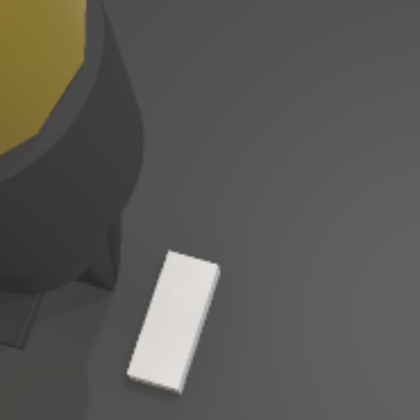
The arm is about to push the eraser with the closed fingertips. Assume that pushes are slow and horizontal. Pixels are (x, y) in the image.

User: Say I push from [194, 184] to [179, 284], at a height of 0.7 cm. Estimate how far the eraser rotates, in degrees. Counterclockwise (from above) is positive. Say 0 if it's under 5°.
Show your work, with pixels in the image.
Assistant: In the image, it goes mostly down.
The center of mass is at [174, 322].
The push's line passes through the center of mass.
Pushing down, through the center of mass, slides it with almost no turn.
Answer: 0
